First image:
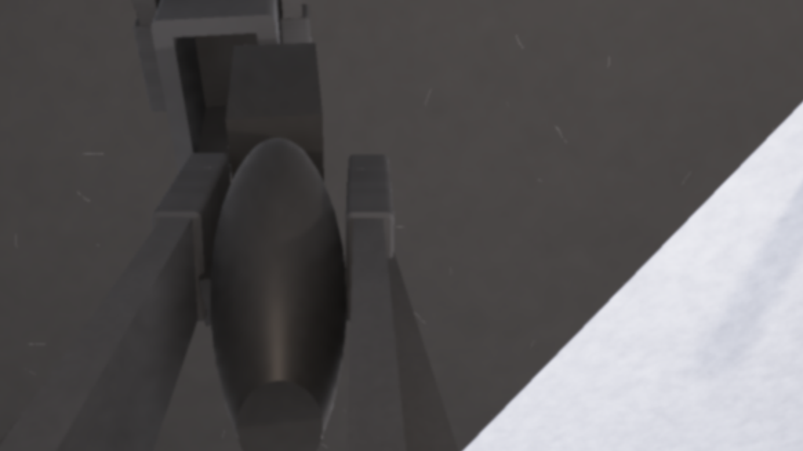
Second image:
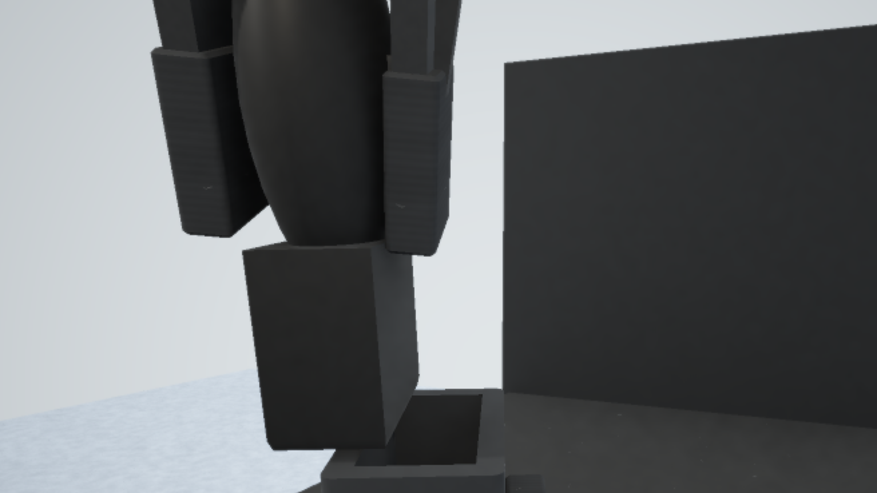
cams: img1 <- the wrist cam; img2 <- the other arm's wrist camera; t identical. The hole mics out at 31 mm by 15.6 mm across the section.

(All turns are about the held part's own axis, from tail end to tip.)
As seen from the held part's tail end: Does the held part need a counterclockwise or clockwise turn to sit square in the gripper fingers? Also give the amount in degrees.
Counterclockwise, 0.1°
